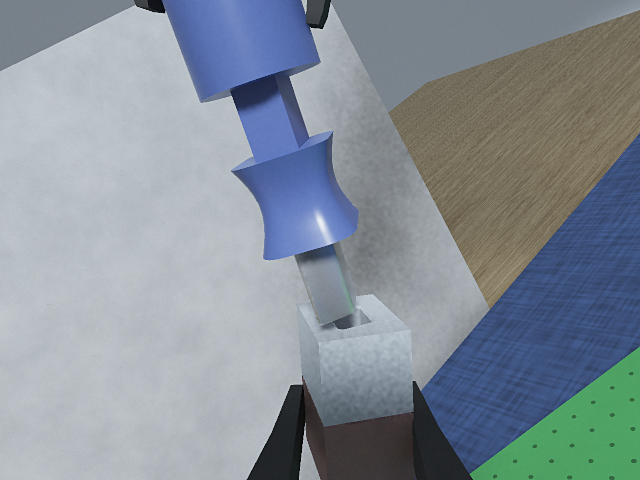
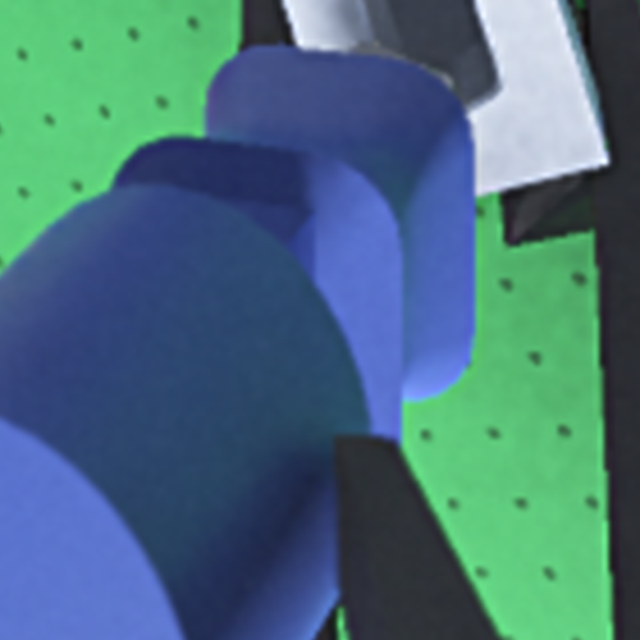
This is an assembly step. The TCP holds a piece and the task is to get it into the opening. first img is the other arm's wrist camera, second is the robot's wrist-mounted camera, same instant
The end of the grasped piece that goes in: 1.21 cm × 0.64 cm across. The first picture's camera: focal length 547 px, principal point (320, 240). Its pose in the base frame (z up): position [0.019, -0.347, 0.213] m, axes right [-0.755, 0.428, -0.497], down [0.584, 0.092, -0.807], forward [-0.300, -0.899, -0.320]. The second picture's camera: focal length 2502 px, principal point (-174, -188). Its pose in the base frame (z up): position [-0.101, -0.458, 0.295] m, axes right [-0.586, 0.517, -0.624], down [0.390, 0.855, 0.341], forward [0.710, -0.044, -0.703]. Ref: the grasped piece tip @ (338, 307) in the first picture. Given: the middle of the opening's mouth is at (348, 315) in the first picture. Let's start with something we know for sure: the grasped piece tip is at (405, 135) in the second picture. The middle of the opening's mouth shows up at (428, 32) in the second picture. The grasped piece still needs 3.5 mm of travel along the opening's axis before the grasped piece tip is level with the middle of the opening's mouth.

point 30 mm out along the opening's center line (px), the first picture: (340, 151)
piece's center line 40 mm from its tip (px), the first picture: (260, 79)
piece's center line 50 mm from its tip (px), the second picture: (92, 532)
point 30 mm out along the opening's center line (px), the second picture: (419, 182)
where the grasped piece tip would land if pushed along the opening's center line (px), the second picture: (407, 119)
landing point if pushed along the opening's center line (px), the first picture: (339, 326)
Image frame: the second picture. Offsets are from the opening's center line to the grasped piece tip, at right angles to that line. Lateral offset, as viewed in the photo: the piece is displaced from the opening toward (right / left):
Left
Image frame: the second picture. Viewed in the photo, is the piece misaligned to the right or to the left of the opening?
Left
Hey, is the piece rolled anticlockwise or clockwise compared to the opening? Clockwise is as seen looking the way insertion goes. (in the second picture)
clockwise
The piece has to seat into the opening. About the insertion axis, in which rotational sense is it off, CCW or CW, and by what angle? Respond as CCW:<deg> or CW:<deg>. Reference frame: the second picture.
CW:18
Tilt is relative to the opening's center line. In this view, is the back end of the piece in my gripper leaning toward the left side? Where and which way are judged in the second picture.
Yes
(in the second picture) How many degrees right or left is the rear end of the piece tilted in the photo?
14° left.
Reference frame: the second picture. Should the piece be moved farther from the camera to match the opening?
No
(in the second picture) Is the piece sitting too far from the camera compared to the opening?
Yes
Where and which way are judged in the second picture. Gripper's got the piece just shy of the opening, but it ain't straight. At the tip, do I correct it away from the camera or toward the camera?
Away
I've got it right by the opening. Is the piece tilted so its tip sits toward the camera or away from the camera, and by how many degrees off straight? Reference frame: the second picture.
Tip toward the camera, 6°
